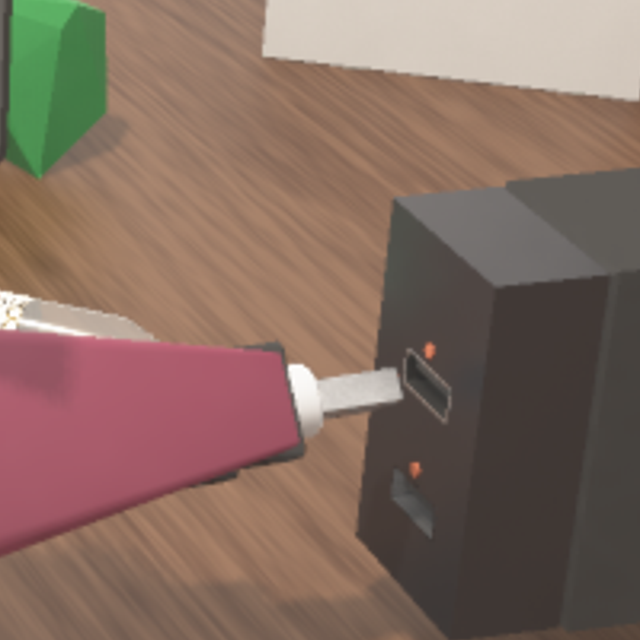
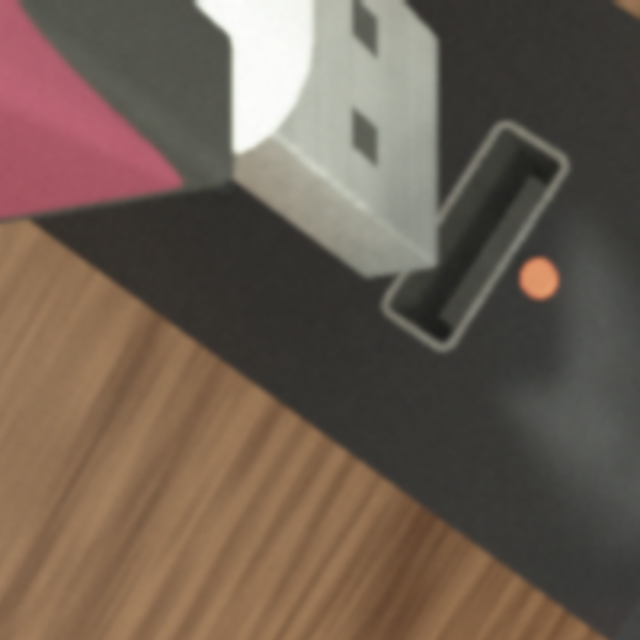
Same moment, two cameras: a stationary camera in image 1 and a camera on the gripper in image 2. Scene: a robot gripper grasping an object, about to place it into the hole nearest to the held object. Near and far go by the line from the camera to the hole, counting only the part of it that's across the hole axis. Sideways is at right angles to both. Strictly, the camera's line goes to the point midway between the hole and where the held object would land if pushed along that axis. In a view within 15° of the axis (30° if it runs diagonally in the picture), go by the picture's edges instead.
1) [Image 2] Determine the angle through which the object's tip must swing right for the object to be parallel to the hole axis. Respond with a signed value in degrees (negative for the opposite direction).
-4
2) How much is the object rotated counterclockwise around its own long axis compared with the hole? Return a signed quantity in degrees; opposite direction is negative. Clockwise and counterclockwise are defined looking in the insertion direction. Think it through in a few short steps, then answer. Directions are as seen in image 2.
Across its tip, its midline runs from [402, 45] to [402, 274]
Matched to the hole, that would run from [461, 55] to [345, 261]
So it's rolled about 36° counterclockwise
Answer: 36
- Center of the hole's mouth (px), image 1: [426, 385]
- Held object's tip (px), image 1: [379, 390]
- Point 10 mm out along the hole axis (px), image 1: [357, 393]
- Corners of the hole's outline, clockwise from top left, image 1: [408, 349], [449, 390], [445, 422], [404, 381]
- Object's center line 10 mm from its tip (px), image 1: [311, 401]
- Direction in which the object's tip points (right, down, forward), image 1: [0.97, -0.14, 0.21]
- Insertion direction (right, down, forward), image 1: [0.98, -0.10, 0.16]
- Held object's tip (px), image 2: [402, 160]
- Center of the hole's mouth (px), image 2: [474, 236]
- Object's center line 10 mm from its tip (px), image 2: [256, 27]
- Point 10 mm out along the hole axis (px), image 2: [362, 117]
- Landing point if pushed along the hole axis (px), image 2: [474, 236]
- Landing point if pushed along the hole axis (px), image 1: [426, 385]
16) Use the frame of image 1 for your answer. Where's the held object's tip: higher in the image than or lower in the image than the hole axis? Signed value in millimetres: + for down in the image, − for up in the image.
0.0
